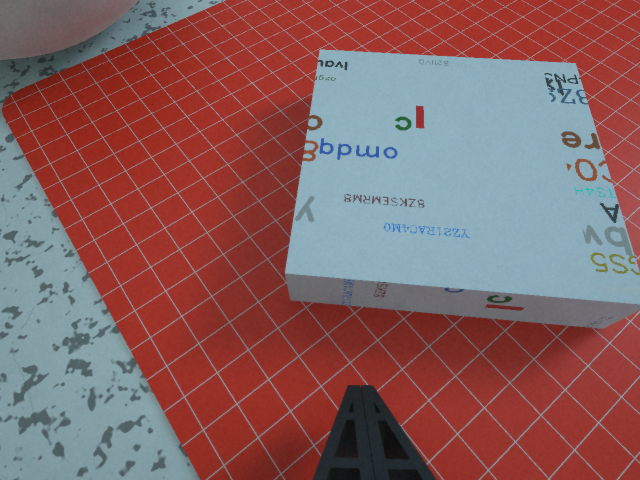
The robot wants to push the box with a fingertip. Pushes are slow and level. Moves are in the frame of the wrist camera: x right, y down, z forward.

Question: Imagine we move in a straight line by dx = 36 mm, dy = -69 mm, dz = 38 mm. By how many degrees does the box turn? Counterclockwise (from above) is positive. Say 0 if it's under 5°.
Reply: 0
